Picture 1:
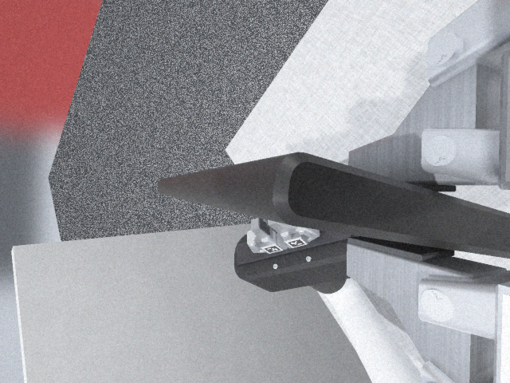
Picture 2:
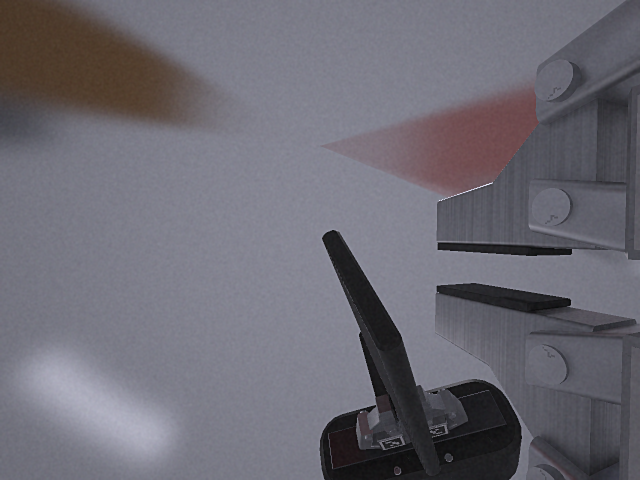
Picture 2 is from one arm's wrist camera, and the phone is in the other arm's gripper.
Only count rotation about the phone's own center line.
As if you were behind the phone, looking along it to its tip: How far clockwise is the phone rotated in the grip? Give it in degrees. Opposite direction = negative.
+10

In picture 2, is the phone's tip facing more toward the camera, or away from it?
toward

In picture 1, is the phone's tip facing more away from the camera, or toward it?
away
